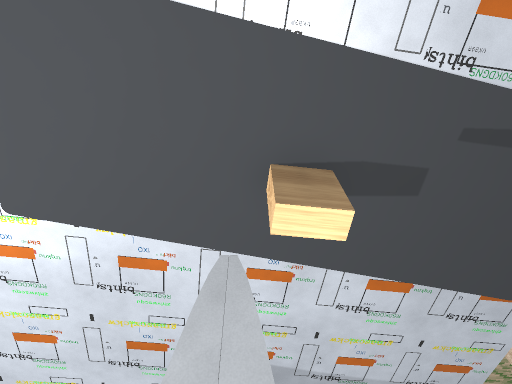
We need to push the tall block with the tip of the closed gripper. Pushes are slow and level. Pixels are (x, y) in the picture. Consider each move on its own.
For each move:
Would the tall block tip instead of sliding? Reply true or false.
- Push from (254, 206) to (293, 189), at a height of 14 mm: false
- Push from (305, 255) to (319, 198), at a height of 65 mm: true
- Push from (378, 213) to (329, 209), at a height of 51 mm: false
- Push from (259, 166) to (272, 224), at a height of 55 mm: false
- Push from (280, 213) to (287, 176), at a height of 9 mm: false
